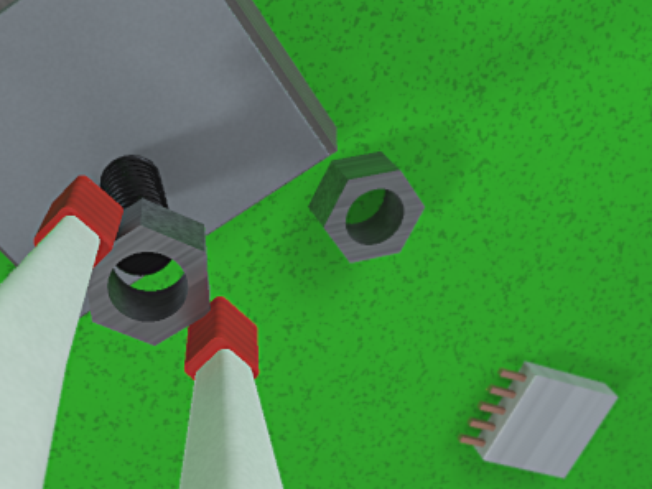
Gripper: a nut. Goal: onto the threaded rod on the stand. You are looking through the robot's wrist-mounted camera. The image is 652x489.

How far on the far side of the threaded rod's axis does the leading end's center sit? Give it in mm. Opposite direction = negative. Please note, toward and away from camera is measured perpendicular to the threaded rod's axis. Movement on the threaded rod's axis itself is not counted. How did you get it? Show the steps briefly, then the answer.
Leading end at [149, 257], threaded rod at [143, 249]
Gap along the axis ≈ 3.8 mm
Pushed straight on, it lands at [147, 245]
Its miss has a component of 2.4 px toward the camera
Scale that way ≈ 4.94 px/mm
Offset = 2.4 / 4.94 = 0.5 mm
=> -0.5
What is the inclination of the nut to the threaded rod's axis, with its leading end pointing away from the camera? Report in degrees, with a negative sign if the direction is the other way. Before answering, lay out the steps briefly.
If it were straight, the nut would be seen about 33° from end-on
It's seen about 28° from end-on
Its back end leans 33 - 28 = 5° toward the camera, so its leading end points away from the camera
=> 5
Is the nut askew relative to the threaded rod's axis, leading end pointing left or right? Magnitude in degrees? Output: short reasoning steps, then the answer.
Leading end at [149, 257]
10 mm back along its center line: [147, 286]
If it were straight, that would be at [156, 290]
The difference has a component of 7.5 px left
At about 6.29 px/mm, that's 7.5 / 6.29 = 1.2 mm
Its back end leans asin(1.2 / 10) = 7° that way, so its leading end points right
=> Right, 7°
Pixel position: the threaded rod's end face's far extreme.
[148, 276]
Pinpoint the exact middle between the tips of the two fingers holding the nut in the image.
[156, 268]
